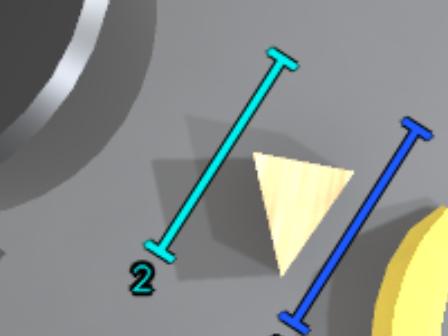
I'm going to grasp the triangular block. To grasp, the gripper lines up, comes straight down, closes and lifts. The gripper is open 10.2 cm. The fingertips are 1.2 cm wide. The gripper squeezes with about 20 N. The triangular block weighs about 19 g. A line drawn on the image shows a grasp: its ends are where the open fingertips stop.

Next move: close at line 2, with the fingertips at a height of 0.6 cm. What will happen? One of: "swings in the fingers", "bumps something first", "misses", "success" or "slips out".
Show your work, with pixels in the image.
Open fingertips: [159, 251] and [282, 59]
Way in: clear.
Between the pads: nothing. They close 0.7 cm to the side of it.
Answer: misses
